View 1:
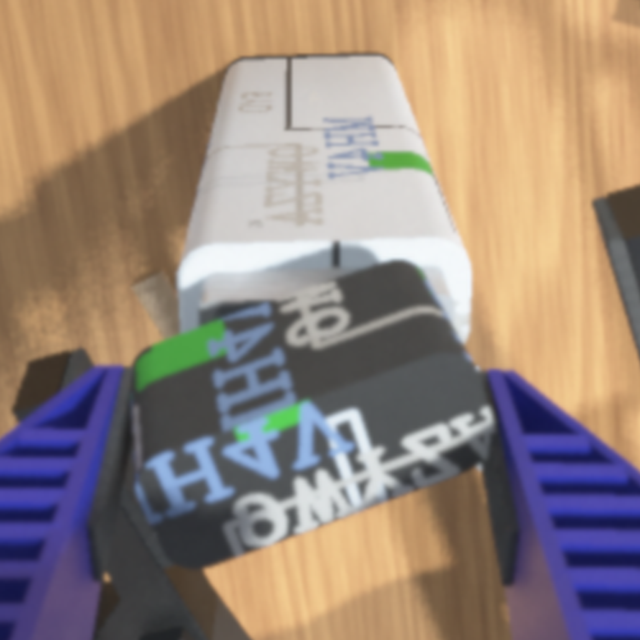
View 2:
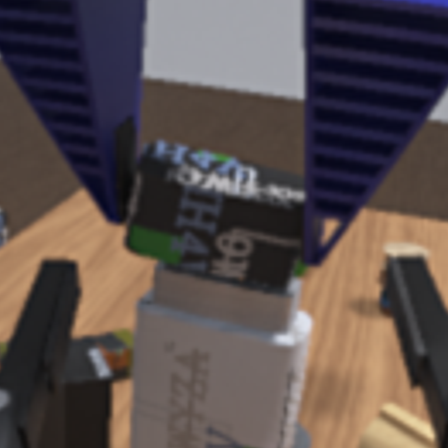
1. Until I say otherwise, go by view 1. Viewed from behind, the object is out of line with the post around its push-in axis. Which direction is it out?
Counterclockwise
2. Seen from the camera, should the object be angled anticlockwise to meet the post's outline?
No
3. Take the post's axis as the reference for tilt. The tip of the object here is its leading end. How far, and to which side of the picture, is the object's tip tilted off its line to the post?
10° to the left
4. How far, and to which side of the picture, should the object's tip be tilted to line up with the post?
10° to the right
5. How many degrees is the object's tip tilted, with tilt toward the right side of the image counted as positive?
-10°
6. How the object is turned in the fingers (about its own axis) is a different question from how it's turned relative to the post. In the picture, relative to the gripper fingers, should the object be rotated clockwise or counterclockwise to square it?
It should be rotated clockwise.
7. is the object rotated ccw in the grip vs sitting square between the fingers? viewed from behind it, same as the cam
yes
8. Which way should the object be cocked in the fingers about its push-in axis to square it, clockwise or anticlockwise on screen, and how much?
clockwise, 17°
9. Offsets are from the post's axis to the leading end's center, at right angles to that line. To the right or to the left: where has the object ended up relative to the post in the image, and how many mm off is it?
To the left, 5 mm
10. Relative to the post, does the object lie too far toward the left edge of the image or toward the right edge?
It lies too far toward the left edge.
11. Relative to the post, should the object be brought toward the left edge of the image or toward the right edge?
It should be brought toward the right edge.
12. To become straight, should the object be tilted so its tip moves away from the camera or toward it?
It should be tilted so its tip moves away from the camera.
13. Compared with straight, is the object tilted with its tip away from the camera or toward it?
It's tilted with its tip toward the camera.
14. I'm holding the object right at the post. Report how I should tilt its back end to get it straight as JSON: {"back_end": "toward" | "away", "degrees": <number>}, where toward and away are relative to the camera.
{"back_end": "toward", "degrees": 7}
